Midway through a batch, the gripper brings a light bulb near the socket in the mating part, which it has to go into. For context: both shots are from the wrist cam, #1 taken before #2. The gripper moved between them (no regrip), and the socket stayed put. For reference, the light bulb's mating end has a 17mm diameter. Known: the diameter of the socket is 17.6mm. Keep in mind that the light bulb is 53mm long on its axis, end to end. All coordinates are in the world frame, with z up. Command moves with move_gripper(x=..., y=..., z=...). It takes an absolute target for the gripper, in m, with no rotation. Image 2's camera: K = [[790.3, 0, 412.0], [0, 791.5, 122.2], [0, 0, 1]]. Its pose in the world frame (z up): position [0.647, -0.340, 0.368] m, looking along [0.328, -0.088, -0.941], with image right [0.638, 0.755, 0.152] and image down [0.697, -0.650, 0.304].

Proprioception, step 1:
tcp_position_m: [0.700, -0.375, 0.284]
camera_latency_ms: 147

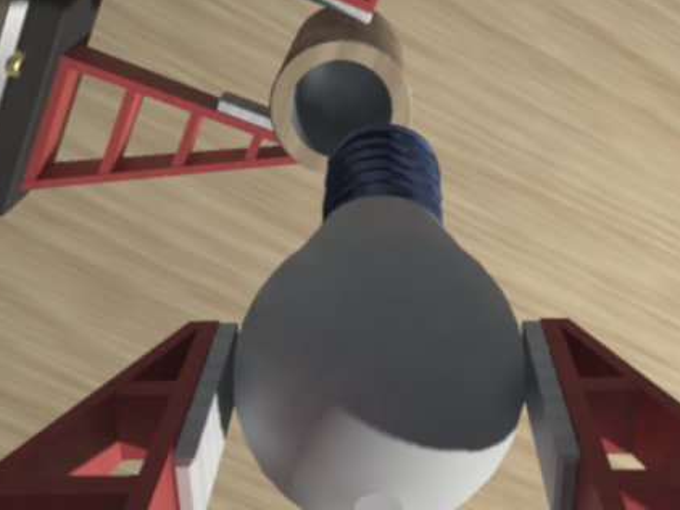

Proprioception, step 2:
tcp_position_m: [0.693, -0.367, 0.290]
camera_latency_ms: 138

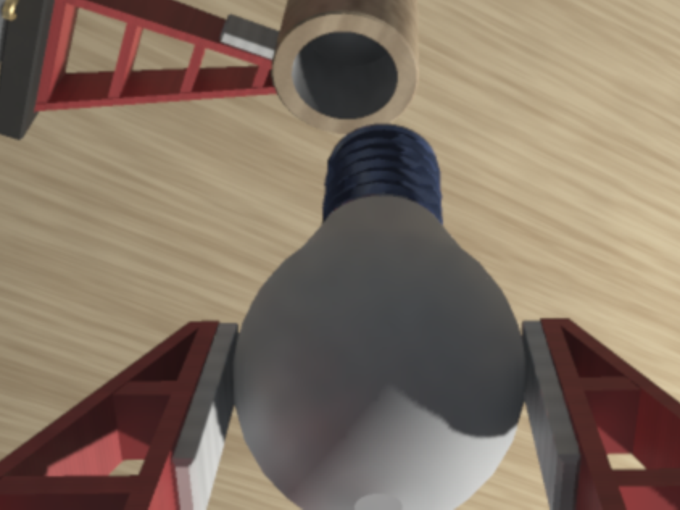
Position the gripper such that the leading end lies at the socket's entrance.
move_gripper(x=0.683, y=-0.364, z=0.273)
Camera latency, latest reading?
138 ms
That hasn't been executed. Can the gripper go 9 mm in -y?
move_gripper(x=0.693, y=-0.376, z=0.290)
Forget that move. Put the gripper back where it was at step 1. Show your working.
Now at [0.693, -0.367, 0.290]
Move by [0.007, -0.008, -0.006]
x: 0.693 + 0.007 = 0.700
y: -0.367 - 0.008 = -0.375
z: 0.290 - 0.006 = 0.284
=> move_gripper(x=0.700, y=-0.375, z=0.284)
